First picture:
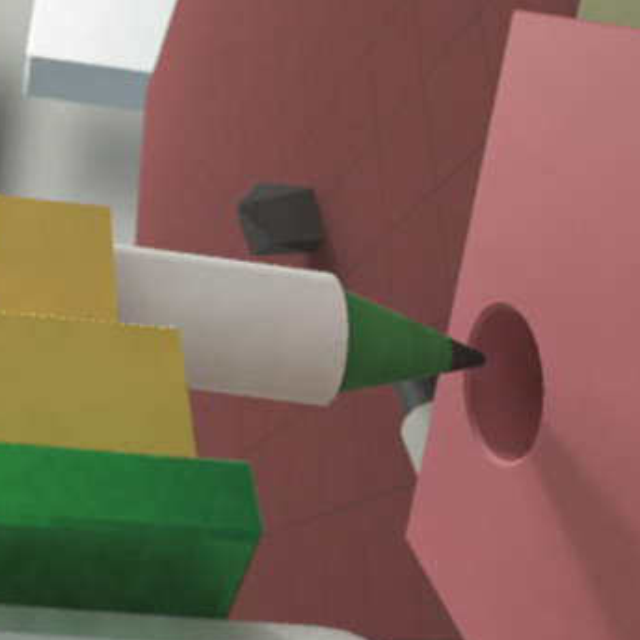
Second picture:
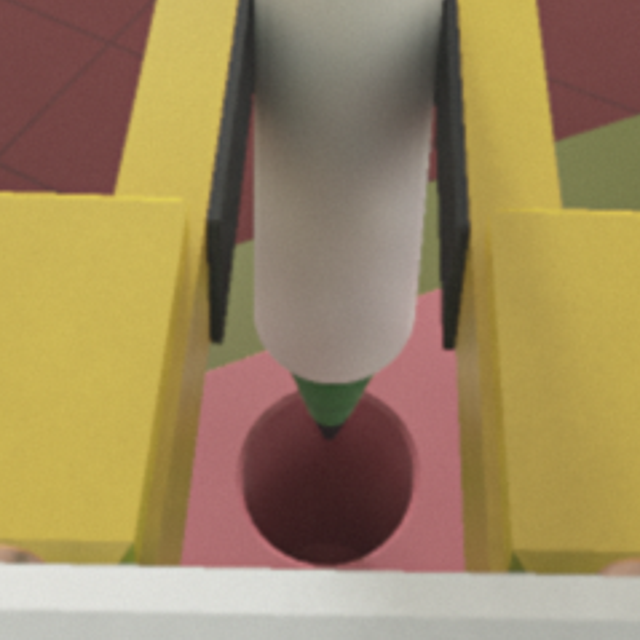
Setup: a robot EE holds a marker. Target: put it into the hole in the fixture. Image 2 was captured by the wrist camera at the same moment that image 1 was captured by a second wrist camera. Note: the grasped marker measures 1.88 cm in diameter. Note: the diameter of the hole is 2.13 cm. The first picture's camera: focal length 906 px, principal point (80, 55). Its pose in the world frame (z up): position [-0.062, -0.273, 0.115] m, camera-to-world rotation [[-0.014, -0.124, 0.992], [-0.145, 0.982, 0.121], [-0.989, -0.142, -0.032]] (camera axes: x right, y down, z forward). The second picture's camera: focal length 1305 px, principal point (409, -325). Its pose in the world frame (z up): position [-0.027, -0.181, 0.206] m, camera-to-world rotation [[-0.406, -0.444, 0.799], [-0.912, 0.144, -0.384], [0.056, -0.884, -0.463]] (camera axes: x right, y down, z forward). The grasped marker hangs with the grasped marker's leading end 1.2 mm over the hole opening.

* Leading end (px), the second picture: (329, 433)
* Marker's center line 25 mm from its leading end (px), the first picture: (317, 337)
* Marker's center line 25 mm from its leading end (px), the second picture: (335, 301)
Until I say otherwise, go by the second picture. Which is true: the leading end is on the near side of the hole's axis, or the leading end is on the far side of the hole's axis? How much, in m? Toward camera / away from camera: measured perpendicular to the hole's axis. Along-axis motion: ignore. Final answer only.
Far side, 0.0040 m
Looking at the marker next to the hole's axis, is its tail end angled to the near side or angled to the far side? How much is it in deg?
0 degrees
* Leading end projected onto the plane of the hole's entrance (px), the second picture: (329, 439)
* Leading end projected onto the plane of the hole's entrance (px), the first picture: (490, 360)
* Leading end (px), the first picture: (482, 359)
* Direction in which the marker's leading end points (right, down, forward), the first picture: [0.99, 0.14, 0.03]
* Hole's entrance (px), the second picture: (328, 471)
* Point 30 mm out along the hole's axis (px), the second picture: (335, 311)
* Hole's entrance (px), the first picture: (500, 381)
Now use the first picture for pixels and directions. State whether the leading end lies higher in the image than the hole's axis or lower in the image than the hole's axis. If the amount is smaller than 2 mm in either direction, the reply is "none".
Higher
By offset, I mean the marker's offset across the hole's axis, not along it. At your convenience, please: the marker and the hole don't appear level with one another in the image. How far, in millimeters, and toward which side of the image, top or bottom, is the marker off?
Toward the top, 2.8 mm
